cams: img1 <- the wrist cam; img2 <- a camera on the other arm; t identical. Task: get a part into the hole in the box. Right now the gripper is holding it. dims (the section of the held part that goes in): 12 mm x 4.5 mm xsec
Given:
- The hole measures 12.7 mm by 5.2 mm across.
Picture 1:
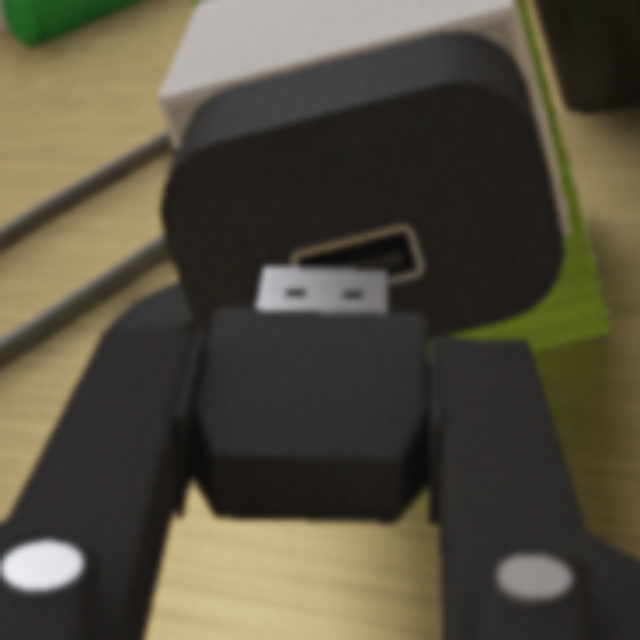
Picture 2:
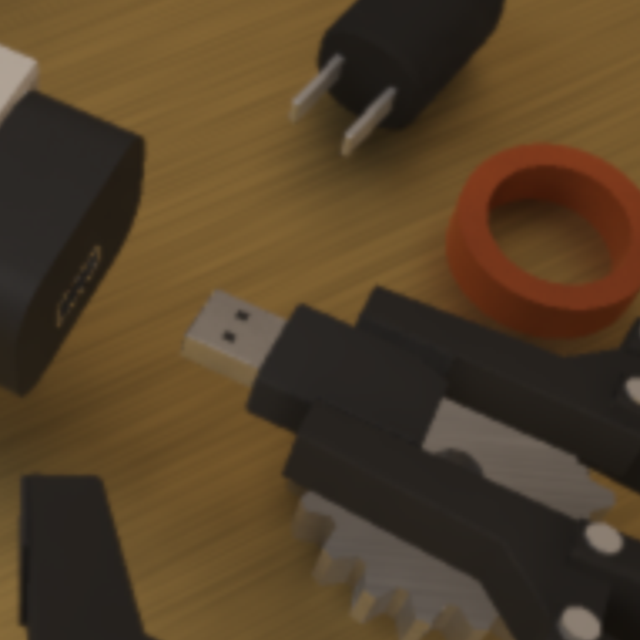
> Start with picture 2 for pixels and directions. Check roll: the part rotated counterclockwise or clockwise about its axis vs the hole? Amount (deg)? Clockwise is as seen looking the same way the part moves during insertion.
18° clockwise

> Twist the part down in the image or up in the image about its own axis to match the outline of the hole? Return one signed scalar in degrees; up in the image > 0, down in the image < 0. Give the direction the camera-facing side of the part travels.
-18

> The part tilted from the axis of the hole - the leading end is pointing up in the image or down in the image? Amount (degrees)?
0°

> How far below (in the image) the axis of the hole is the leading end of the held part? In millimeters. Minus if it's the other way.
-3

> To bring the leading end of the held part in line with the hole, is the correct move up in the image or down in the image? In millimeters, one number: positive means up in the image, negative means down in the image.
-3

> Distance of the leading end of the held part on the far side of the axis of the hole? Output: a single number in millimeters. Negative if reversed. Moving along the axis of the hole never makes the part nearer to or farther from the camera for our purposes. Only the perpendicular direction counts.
-6

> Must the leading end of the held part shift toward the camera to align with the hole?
No

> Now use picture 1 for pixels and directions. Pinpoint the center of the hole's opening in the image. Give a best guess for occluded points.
[357, 264]

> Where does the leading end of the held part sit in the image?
[325, 289]

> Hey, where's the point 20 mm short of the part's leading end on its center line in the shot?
[316, 387]

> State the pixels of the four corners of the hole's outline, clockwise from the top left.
[294, 257], [407, 228], [420, 271], [308, 299]

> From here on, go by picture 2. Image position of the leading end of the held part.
[197, 321]

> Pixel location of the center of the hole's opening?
[77, 286]

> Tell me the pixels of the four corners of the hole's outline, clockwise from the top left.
[97, 246], [96, 264], [57, 325], [57, 308]

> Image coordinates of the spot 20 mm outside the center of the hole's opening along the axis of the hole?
[192, 340]

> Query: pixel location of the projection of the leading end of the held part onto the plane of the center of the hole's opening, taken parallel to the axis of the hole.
[76, 265]

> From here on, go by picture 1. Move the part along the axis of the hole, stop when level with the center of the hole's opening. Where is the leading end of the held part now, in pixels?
[335, 209]
